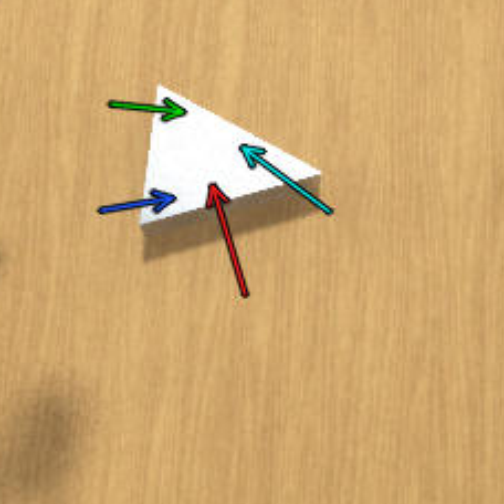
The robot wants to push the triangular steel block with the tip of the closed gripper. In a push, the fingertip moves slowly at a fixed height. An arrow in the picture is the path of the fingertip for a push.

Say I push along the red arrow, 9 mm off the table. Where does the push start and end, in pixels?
From (245, 294) to (212, 186)

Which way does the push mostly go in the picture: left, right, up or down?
up

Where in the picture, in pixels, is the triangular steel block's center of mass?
(207, 168)

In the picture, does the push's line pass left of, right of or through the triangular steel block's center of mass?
Through it

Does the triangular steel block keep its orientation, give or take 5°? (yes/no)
yes
